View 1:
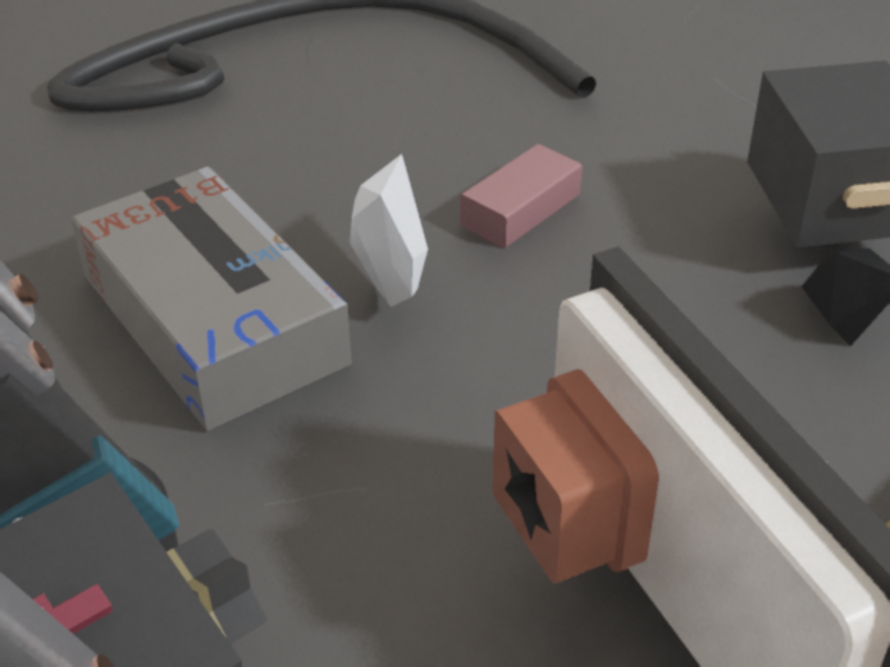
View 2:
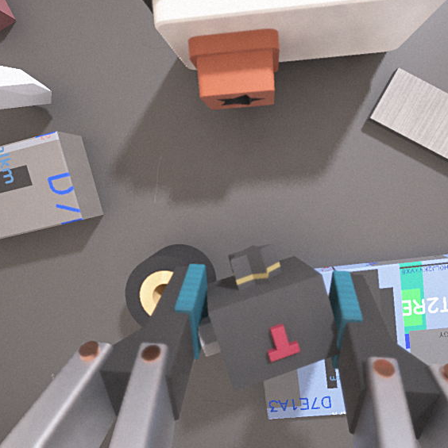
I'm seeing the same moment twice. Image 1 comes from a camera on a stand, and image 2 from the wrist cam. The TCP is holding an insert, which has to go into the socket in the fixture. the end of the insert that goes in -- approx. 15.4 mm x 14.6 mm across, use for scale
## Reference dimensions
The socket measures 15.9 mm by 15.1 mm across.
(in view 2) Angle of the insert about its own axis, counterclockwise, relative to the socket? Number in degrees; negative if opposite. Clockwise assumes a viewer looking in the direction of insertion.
-12

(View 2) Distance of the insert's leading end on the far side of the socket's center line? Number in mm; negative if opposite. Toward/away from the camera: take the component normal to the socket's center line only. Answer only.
-6.3

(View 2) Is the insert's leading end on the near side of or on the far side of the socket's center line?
near side

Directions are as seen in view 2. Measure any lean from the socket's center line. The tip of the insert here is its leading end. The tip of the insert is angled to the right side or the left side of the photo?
It is angled to the left side.

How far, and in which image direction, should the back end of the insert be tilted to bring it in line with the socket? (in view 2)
12° to the left

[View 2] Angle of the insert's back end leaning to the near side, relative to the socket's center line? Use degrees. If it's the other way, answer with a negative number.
1

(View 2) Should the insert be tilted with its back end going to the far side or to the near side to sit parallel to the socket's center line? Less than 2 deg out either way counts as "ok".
ok
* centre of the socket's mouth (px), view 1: (525, 497)
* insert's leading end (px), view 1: (237, 577)
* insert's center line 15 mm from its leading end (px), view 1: (142, 633)
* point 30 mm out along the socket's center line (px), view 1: (346, 564)
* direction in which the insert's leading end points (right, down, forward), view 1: [0.79, -0.42, 0.46]
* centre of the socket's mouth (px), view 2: (239, 100)
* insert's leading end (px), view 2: (248, 251)
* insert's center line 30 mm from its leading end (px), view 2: (275, 339)
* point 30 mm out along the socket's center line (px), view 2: (246, 197)
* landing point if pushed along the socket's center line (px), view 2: (238, 96)
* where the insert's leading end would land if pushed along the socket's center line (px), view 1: (526, 470)
